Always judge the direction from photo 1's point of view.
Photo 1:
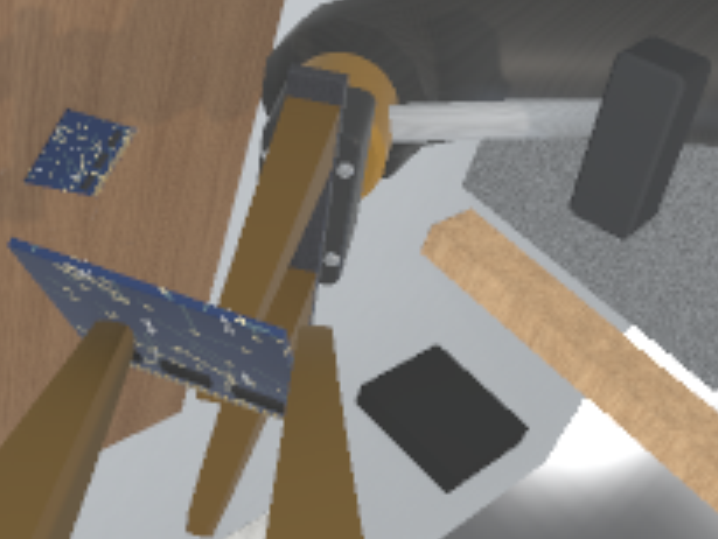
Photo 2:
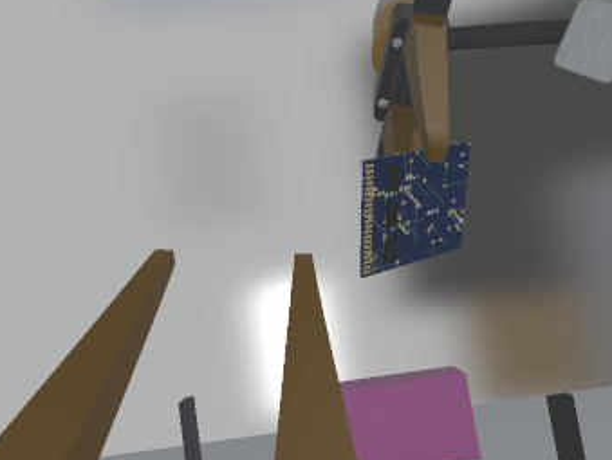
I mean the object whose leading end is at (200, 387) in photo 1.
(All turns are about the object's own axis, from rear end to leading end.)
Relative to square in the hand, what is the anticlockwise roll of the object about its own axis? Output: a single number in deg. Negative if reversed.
-18
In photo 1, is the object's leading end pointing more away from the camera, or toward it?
Away
